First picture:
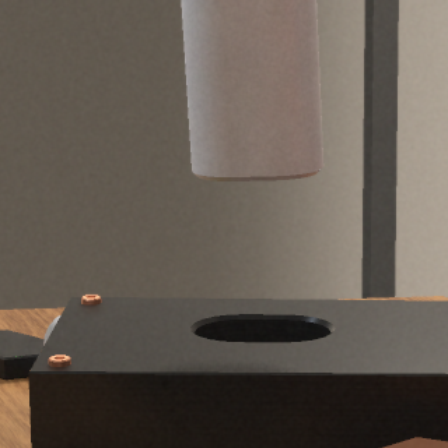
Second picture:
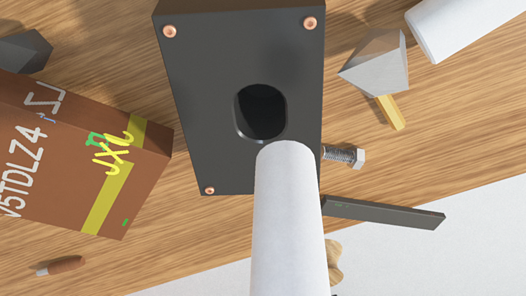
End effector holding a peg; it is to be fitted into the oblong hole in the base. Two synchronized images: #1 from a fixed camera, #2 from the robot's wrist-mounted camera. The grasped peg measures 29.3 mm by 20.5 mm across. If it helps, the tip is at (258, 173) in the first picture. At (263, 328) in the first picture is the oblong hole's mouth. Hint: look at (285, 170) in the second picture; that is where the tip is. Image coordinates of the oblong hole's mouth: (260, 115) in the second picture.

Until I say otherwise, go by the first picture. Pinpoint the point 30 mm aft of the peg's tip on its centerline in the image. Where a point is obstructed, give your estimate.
(251, 39)
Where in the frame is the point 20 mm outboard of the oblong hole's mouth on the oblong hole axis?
(262, 241)
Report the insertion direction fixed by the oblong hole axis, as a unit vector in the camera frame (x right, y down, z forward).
[-0.04, 0.96, 0.27]
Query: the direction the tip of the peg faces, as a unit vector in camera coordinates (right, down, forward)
[0.01, 0.96, 0.27]
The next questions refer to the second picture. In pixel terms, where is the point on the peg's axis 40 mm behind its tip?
(288, 269)
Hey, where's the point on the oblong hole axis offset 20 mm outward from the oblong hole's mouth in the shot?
(258, 148)
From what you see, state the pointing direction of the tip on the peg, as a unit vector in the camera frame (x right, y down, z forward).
[0.02, -0.65, 0.76]
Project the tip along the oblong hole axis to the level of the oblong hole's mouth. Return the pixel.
(284, 111)
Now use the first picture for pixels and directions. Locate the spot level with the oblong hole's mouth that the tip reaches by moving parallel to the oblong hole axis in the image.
(258, 316)
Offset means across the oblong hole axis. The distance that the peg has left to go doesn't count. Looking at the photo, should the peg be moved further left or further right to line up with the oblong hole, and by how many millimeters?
Further right, 0.9 mm
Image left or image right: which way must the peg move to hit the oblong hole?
Image right
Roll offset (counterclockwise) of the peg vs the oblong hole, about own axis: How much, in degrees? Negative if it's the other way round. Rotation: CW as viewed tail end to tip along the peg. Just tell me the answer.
-0.8
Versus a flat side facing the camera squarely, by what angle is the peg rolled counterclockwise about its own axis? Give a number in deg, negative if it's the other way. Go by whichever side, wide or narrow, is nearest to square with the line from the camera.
-3.9
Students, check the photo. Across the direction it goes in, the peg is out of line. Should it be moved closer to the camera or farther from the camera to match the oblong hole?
Closer
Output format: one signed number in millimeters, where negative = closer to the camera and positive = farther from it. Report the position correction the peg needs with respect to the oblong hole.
-10.1
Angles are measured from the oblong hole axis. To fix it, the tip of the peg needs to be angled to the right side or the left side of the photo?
It needs to be angled to the left side.
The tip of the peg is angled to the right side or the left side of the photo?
It is angled to the right side.
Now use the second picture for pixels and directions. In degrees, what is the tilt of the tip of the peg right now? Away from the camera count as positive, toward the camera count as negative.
+2.8°
